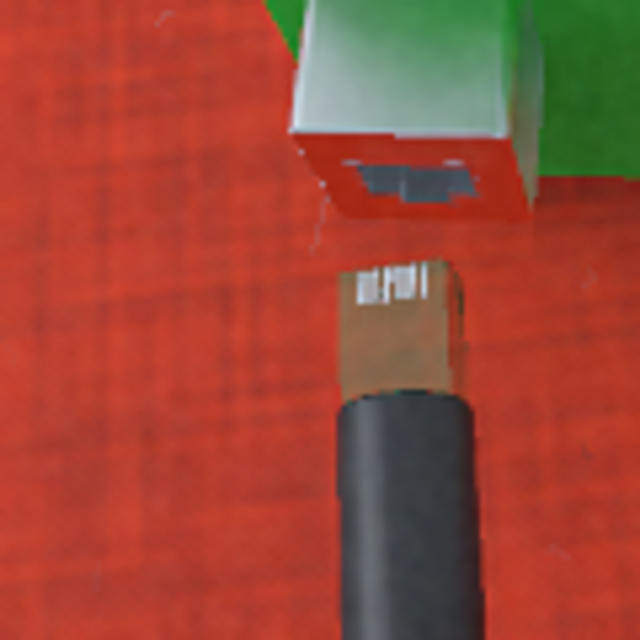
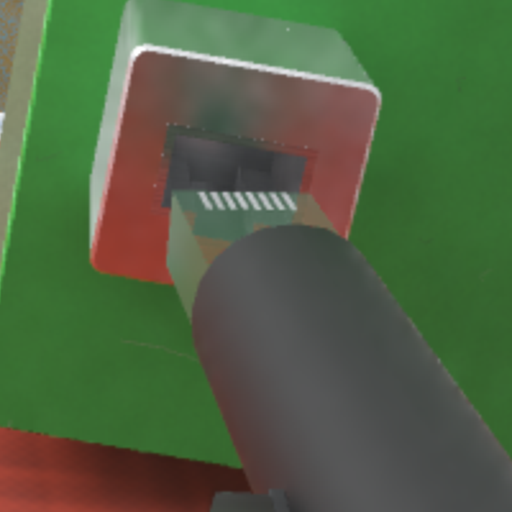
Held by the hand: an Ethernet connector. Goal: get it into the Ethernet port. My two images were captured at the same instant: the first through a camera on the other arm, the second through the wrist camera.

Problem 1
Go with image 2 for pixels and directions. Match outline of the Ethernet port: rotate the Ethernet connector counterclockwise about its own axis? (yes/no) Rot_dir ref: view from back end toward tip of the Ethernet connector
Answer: No

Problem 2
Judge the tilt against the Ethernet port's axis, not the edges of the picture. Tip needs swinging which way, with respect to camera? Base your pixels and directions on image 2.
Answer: Away from the camera.

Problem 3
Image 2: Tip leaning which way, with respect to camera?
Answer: Toward the camera.

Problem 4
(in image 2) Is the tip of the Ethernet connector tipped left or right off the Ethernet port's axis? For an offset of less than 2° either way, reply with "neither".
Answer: Left

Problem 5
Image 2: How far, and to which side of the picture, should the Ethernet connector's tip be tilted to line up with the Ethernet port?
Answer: 7° to the right
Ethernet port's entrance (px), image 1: (417, 180)
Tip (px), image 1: (400, 275)
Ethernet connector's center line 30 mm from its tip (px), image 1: (411, 551)
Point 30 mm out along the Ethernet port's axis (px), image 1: (390, 445)
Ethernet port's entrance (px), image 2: (233, 182)
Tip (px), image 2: (237, 227)
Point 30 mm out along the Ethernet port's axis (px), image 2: (273, 329)
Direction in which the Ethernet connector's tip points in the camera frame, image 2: [-0.10, -0.29, 0.95]
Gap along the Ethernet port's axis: 11.2 mm
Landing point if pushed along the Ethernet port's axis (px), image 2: (225, 180)
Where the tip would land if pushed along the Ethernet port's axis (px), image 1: (410, 180)
